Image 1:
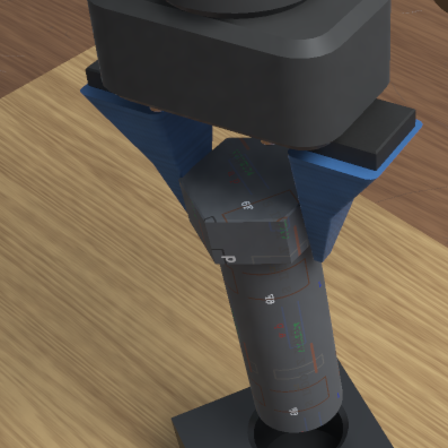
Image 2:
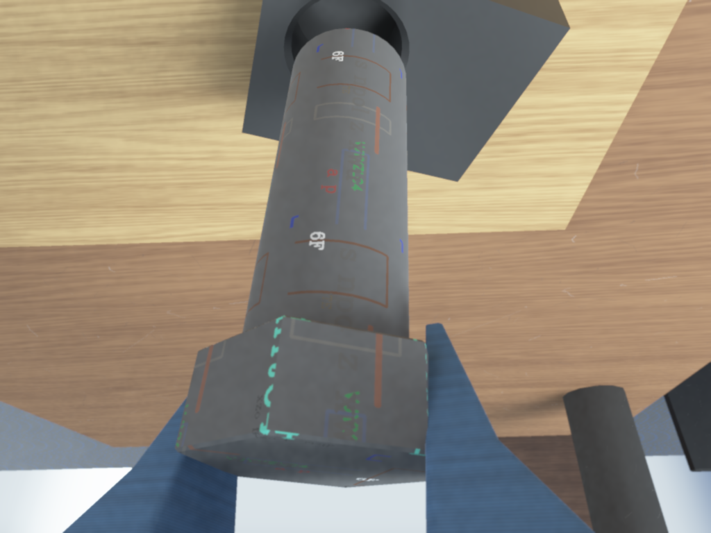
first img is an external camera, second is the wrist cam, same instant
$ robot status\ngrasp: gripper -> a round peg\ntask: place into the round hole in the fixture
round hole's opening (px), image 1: (298, 427)
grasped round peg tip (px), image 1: (299, 398)
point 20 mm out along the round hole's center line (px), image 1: (292, 392)
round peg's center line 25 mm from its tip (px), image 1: (289, 349)
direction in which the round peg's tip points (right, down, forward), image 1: [0.05, 0.66, 0.75]
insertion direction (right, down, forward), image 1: [0.01, 0.63, 0.77]
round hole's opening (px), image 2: (346, 54)
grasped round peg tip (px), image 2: (349, 82)
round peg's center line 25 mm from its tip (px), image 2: (343, 147)
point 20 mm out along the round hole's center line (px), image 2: (346, 99)
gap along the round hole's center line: 0.015 m
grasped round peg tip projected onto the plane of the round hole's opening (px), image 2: (349, 48)
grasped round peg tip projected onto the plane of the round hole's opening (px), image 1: (303, 425)
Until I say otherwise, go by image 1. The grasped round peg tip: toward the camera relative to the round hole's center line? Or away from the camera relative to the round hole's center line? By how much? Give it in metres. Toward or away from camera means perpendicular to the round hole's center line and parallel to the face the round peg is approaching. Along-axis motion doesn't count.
0.000 m
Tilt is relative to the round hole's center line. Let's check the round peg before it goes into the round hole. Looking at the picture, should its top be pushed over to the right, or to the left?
Right
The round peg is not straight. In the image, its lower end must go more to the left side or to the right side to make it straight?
left
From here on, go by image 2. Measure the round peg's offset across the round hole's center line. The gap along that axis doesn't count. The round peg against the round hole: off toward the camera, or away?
toward the camera
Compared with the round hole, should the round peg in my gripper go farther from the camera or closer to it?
It should go farther from the camera.
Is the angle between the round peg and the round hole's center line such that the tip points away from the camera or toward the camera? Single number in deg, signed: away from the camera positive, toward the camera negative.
-0.2
